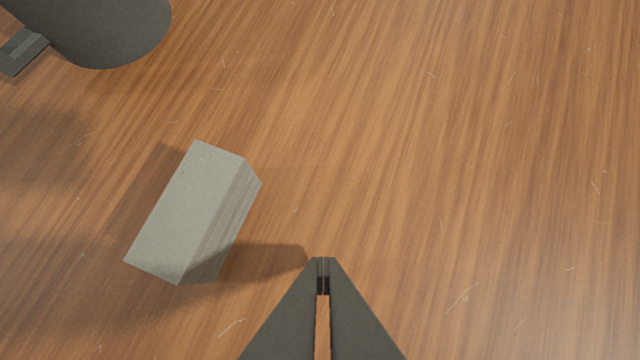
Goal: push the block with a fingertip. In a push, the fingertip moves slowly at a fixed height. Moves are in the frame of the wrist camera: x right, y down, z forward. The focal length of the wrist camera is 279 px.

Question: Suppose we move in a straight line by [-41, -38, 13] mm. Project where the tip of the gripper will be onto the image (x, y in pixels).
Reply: [239, 180]

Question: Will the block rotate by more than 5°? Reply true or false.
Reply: true
